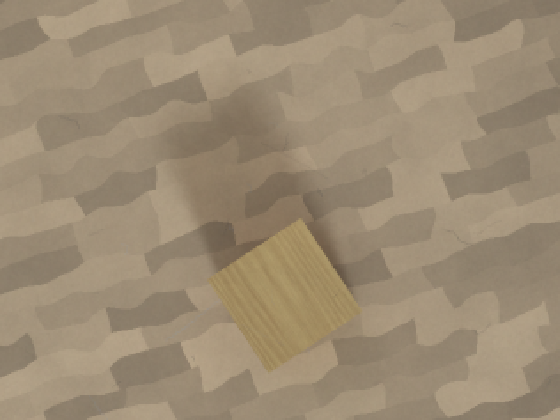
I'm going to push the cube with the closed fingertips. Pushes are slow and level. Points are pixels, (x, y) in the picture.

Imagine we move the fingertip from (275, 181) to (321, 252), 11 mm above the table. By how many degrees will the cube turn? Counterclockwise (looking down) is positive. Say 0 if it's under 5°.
-41
